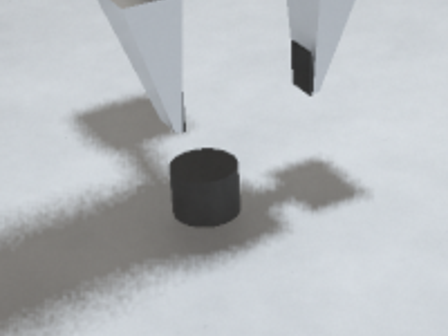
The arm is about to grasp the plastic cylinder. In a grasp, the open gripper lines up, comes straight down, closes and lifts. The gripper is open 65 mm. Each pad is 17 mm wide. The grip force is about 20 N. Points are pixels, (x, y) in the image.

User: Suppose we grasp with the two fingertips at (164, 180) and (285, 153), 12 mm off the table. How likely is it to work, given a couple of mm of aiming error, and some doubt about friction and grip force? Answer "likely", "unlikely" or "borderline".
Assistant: unlikely
